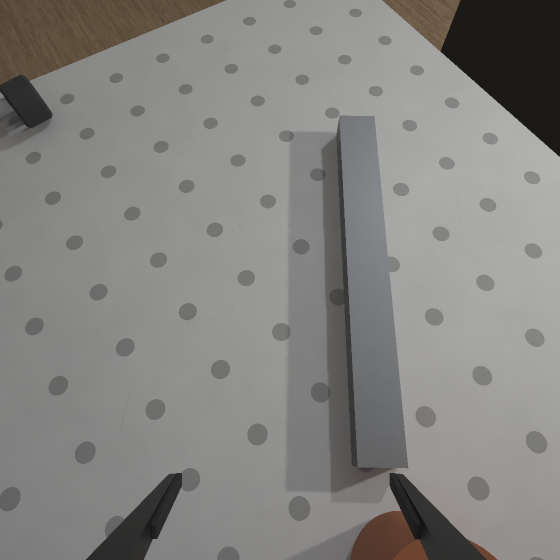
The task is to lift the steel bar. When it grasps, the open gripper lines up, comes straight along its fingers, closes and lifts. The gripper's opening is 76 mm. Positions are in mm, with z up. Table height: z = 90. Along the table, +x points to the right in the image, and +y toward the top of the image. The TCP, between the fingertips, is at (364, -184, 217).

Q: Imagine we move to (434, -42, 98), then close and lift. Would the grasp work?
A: Yes

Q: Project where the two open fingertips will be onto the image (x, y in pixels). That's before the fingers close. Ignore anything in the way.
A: (325, 265) and (424, 265)

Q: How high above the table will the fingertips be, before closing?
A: 8 mm

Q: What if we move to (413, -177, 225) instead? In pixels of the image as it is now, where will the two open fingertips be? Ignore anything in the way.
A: (315, 459) and (532, 459)

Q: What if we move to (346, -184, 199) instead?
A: (149, 476) and (335, 476)

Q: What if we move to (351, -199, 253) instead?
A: (97, 551) and (378, 552)
